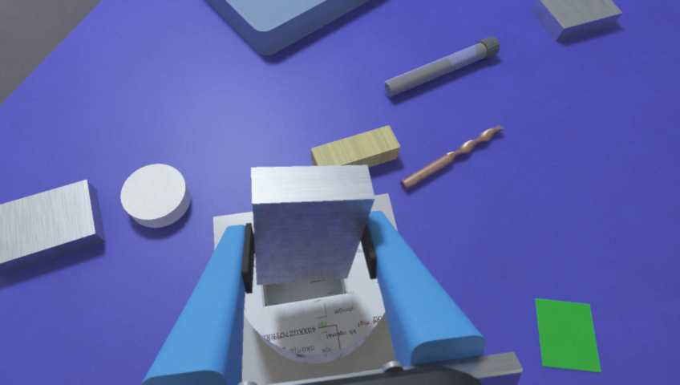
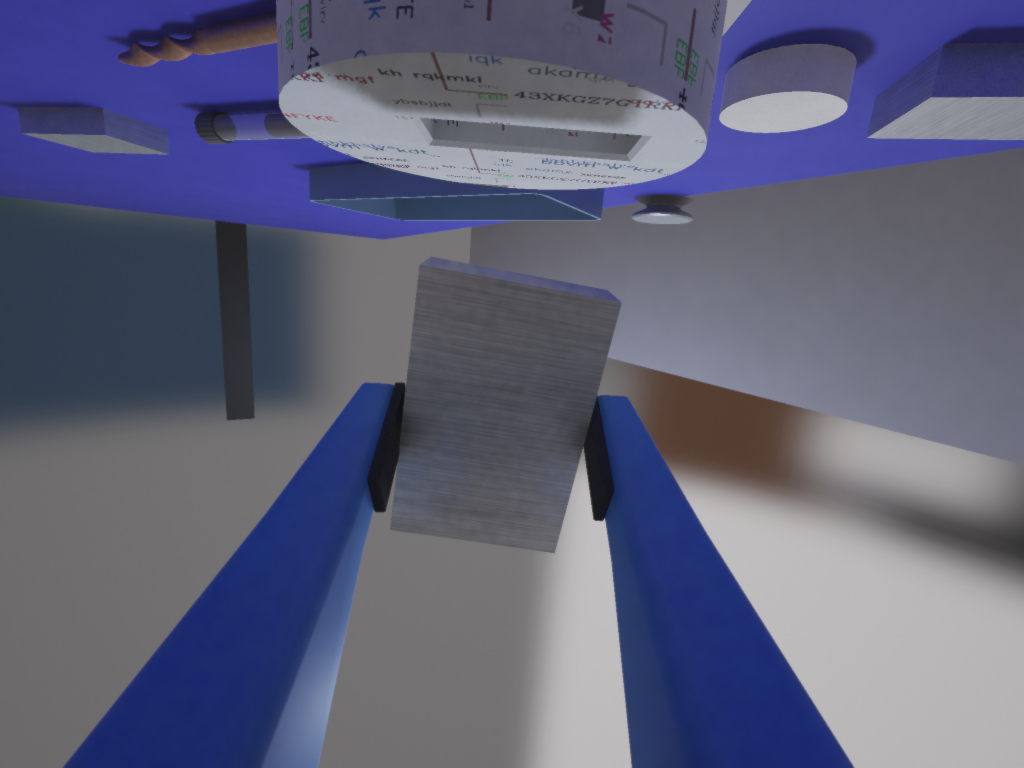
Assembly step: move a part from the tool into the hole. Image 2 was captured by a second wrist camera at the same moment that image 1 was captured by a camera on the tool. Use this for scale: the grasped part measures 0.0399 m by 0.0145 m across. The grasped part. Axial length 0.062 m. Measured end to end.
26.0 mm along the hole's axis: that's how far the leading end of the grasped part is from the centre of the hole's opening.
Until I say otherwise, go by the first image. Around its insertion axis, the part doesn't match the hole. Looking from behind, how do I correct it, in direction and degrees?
Counter-clockwise by 2.5°
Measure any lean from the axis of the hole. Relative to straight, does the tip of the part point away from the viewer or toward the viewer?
toward
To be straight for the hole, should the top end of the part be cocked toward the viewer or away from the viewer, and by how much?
Toward the viewer, 8.5°
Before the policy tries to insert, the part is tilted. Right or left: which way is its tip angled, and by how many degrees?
Left, 6.3 degrees
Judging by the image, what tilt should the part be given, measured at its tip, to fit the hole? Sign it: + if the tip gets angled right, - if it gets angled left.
6.3°
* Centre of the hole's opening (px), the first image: (304, 284)
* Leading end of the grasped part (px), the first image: (301, 266)
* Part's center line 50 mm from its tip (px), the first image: (310, 203)
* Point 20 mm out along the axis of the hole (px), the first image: (302, 272)
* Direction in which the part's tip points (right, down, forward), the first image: [-0.13, 0.59, 0.80]
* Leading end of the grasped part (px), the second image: (521, 278)
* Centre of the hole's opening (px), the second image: (530, 141)
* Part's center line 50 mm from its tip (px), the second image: (483, 481)
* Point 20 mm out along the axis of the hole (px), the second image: (522, 247)
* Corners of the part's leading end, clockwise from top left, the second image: (419, 264), (431, 256), (607, 290), (621, 302)
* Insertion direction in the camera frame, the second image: [0.08, -0.97, -0.21]
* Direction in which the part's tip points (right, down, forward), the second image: [0.19, -0.92, -0.35]
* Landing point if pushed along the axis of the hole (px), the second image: (531, 142)
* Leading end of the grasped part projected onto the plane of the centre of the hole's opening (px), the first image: (303, 282)
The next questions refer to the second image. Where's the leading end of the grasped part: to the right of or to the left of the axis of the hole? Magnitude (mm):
Right, 0.3 mm
